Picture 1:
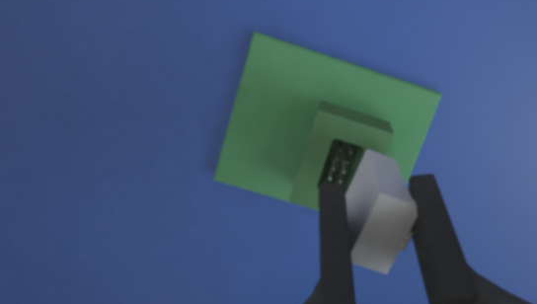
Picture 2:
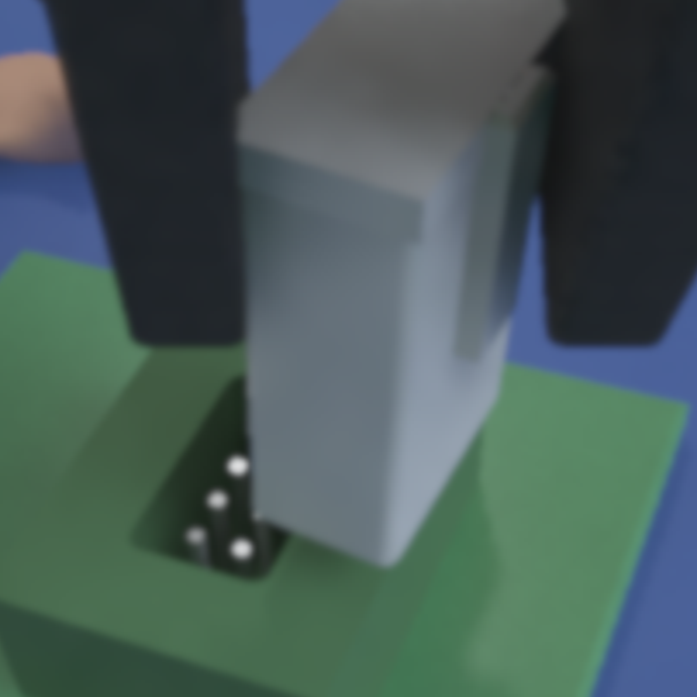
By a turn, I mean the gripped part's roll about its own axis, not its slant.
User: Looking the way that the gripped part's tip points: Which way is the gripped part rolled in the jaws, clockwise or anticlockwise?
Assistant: clockwise
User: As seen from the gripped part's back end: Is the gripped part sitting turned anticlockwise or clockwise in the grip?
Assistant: clockwise
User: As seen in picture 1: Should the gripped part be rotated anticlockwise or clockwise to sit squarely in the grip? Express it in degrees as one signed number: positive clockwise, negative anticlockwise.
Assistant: -28
